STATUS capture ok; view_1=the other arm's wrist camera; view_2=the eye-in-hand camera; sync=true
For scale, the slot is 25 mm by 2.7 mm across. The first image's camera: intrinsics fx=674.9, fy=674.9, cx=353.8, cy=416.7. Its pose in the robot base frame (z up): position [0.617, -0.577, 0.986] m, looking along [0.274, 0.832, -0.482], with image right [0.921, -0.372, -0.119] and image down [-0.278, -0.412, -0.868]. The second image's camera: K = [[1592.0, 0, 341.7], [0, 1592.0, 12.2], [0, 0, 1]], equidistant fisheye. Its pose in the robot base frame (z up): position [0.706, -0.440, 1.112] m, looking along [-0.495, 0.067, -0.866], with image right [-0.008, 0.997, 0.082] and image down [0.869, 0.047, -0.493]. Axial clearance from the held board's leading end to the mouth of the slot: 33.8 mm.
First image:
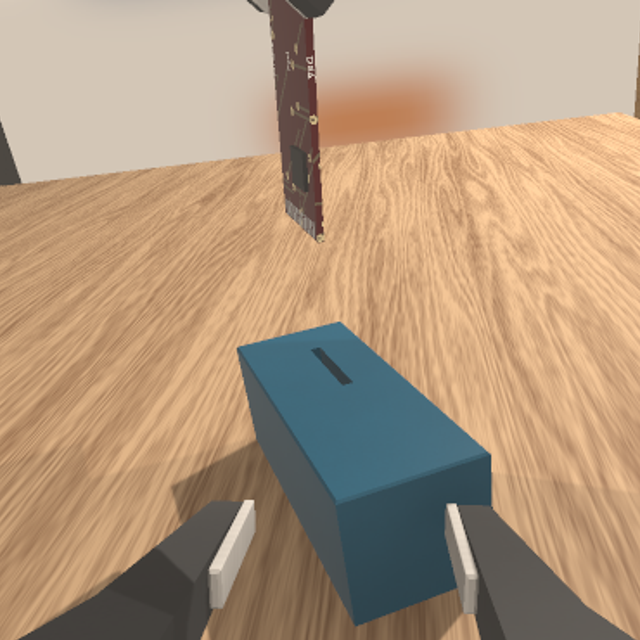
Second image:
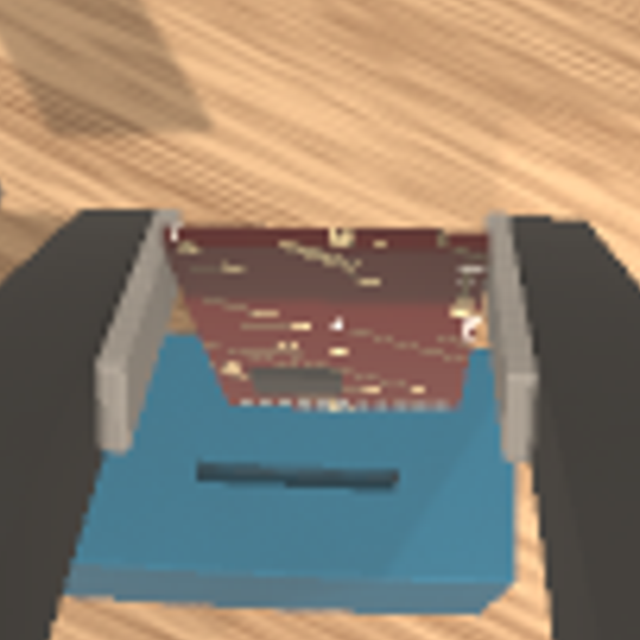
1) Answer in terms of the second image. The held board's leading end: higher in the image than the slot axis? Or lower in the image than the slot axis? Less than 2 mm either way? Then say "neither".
neither
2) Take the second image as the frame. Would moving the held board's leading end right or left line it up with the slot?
left
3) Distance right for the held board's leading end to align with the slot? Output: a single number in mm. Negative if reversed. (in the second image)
-2.9
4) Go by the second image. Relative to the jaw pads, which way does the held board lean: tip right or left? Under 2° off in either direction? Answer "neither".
neither
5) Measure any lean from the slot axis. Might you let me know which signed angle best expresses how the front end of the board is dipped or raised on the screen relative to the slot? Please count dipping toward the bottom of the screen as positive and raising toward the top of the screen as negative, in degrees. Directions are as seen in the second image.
-3°
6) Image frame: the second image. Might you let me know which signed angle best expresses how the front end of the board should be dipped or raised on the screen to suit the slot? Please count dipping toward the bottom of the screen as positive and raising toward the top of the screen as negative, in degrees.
+3°
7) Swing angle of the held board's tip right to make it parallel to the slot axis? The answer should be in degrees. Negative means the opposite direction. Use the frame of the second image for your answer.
-6
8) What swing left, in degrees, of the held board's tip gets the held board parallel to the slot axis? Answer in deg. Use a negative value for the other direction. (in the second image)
6
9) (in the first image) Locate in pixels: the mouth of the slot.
(330, 365)
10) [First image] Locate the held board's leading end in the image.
(303, 226)
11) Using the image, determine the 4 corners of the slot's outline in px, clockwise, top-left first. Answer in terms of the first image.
(310, 349), (319, 347), (353, 382), (342, 385)
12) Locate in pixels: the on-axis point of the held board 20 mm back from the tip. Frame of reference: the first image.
(297, 133)
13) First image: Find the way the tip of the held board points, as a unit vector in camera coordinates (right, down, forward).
[0.03, 0.83, 0.55]
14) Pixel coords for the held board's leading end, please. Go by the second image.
(343, 401)
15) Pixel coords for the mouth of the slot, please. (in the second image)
(297, 476)
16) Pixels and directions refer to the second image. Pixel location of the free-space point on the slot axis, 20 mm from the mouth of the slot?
(307, 437)
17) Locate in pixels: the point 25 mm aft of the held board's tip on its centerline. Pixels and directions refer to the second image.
(337, 341)
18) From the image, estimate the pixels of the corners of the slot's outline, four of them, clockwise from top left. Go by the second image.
(197, 460), (397, 470), (397, 491), (195, 481)
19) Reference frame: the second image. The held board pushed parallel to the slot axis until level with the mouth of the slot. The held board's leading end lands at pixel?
(321, 473)
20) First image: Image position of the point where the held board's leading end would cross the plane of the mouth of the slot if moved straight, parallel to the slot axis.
(324, 361)
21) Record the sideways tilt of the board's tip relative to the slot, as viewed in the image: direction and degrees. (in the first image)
Left, 5°
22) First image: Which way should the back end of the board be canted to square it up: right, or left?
It should be canted left.
